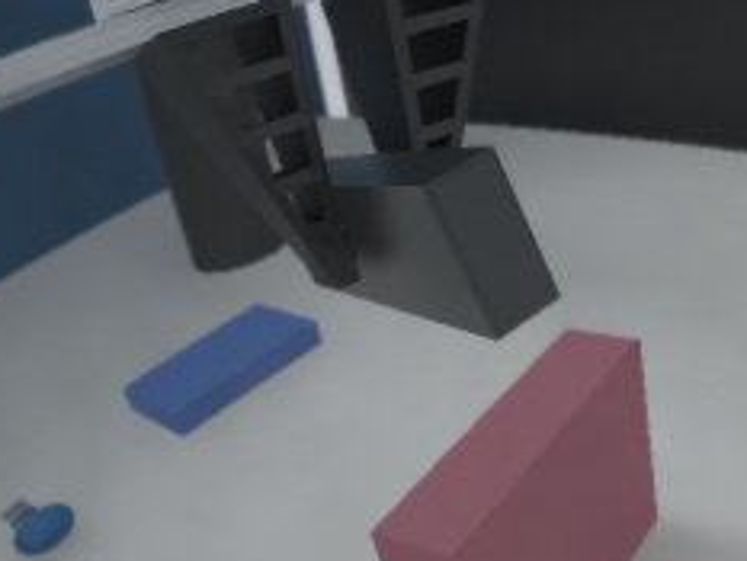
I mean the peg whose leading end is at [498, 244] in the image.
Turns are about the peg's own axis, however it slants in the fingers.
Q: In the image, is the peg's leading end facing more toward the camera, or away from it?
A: Toward
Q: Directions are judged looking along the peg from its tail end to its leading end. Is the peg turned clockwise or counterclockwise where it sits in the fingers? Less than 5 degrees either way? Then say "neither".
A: Clockwise
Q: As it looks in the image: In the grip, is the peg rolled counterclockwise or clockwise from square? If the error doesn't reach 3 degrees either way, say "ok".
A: Counterclockwise
